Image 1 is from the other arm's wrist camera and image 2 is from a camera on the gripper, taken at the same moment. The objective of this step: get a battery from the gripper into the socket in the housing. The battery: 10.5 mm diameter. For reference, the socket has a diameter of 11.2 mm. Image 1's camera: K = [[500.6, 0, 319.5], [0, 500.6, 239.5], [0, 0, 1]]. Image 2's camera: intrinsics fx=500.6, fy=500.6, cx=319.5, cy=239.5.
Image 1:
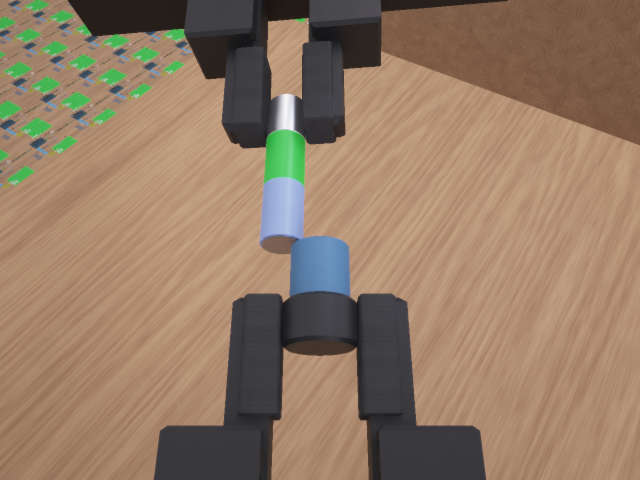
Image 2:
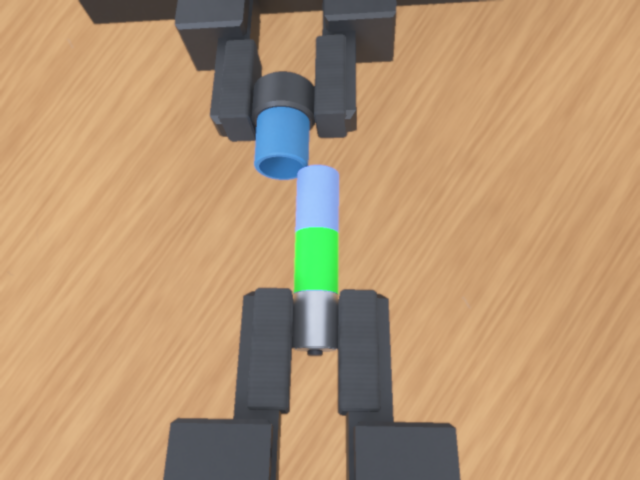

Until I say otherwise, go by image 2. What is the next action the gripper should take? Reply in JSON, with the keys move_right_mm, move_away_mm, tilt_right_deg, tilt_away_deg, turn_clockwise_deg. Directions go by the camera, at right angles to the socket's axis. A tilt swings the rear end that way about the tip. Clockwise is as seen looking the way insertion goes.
{"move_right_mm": -9.4, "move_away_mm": 0.0, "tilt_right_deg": 0, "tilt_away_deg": -3, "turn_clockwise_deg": 0}
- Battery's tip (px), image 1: [281, 245]
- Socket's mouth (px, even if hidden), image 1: [319, 247]
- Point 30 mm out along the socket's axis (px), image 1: [319, 142]
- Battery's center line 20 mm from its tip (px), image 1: [284, 176]
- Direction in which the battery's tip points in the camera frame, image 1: [0.00, 0.89, -0.47]
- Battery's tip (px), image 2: [318, 173]
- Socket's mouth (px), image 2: [281, 167]
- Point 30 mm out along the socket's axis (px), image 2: [275, 281]
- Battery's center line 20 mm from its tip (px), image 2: [316, 248]
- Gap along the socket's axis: 1.1 mm
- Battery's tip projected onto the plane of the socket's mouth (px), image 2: [318, 169]
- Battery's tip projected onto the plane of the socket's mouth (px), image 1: [281, 249]
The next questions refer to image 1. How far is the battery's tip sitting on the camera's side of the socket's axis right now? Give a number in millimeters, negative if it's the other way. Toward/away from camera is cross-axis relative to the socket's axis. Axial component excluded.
-1.8
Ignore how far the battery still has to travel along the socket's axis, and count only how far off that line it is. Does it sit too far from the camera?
Yes.
